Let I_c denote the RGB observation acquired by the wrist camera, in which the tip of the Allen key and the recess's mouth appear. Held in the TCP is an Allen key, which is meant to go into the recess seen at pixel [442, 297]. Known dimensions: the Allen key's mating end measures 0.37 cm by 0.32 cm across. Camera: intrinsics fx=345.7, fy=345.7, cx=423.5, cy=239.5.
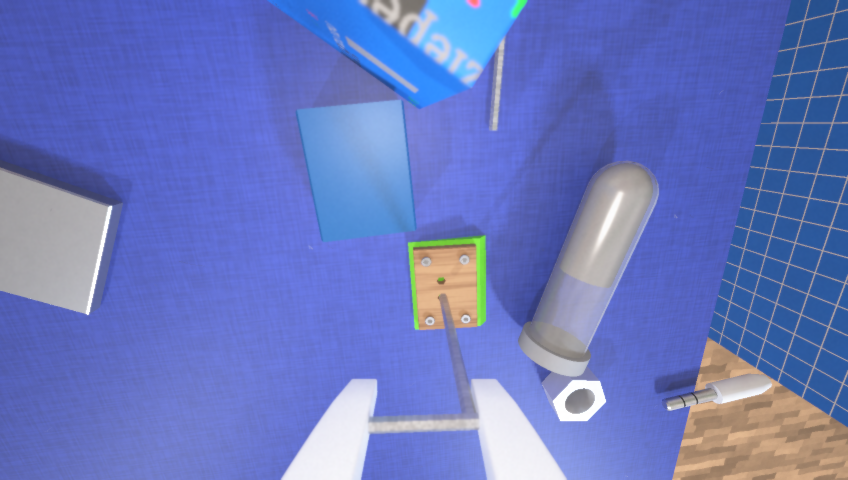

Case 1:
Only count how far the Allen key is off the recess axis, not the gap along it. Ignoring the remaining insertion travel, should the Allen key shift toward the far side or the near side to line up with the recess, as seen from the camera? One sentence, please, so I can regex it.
It should shift toward the far side.
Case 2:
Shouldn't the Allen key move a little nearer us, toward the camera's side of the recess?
No
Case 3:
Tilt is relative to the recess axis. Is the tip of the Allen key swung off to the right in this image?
No.
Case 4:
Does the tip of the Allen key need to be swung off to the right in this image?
Yes.
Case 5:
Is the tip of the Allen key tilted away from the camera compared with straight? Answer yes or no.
yes
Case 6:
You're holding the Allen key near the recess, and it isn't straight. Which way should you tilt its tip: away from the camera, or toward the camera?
toward
